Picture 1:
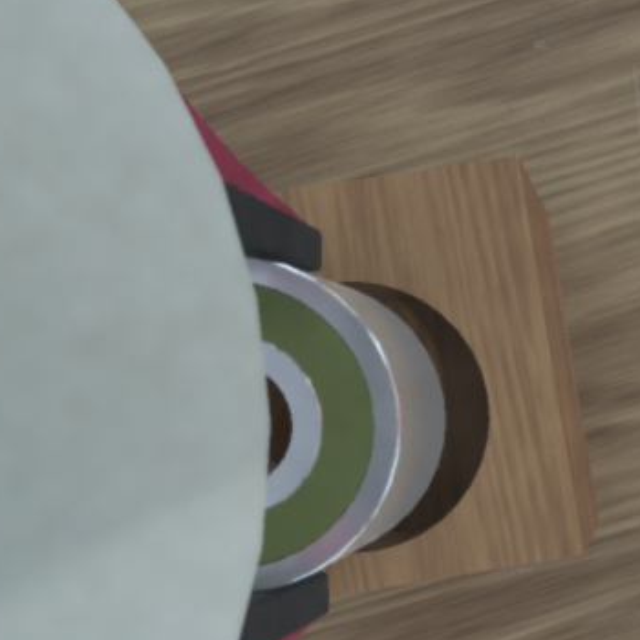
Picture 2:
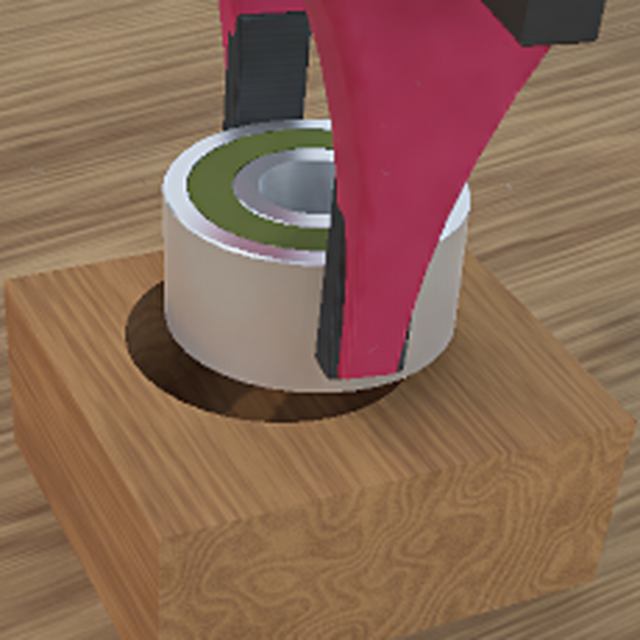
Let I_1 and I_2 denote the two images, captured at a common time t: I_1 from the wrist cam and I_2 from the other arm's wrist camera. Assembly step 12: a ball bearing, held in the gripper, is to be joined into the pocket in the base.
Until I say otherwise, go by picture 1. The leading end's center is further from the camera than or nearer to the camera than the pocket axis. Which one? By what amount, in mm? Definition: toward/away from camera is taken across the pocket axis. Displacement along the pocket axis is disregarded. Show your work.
Picture 1: leading end at (304, 419), pocket at (352, 417)
Picture 2: leading end at (310, 311), pocket at (270, 335)
Let g be the gap along the axis, d the offset away from picture 1's camera, and s the offset downward in picture 1
s ≈ 0.3 mm
In picture 1 it looks 7.1 mm out along the axis: 0.4 g + 0.92 d = 7.1
In picture 2 it looks 4.1 mm out along the axis: 0.84 g + 0.17 d + 0.52 s = 4.1
Solving: g = 3.4 mm, d = 6.2 mm
Answer: 6.2 mm further
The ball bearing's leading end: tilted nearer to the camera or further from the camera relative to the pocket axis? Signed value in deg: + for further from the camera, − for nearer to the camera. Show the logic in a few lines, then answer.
If it were straight, the ball bearing would be seen about 27° from end-on
It's seen about 26° from end-on
Its tail end leans 27 - 26 = 1° nearer to the camera, so its leading end points further from the camera
Answer: 1
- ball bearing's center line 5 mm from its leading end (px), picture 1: (288, 420)
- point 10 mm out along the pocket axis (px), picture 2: (274, 279)
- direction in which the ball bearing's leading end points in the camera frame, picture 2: [-0.02, 0.72, 0.69]
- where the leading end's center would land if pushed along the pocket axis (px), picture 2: (308, 330)
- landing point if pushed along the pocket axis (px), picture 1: (314, 419)
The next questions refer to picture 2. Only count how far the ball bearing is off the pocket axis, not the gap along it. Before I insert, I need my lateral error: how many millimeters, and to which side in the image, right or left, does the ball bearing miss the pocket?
5.8 mm, right
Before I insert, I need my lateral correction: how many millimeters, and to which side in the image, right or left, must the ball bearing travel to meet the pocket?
5.8 mm, left
